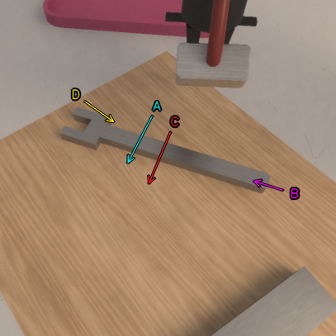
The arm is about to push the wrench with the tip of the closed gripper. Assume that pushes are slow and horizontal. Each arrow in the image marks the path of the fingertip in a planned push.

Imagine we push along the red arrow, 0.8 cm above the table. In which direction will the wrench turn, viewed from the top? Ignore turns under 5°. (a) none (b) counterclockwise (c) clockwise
c
